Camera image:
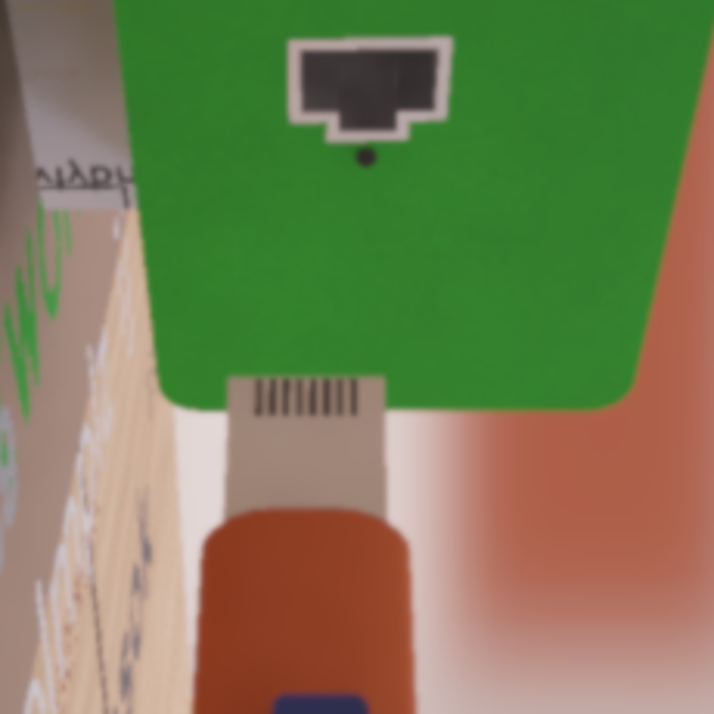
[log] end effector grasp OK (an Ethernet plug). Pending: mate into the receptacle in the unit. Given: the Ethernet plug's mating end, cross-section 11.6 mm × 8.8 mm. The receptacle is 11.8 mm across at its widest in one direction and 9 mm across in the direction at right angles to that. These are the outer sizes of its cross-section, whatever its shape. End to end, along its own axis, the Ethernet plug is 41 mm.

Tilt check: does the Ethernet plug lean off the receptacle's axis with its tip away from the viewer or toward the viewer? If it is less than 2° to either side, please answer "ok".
ok
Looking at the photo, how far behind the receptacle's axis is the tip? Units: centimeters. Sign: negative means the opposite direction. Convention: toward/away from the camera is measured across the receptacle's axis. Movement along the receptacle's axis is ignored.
0.3
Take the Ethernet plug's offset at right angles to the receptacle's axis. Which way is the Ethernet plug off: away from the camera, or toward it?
away
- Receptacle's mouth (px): [368, 80]
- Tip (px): [306, 403]
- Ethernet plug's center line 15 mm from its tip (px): [305, 564]
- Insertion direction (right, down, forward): [0.04, -0.80, 0.59]
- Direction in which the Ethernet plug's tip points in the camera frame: [0.04, -0.80, 0.59]
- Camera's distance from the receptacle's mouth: 15.1 cm
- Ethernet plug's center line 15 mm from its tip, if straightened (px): [305, 564]
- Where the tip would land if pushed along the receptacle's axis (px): [309, 108]
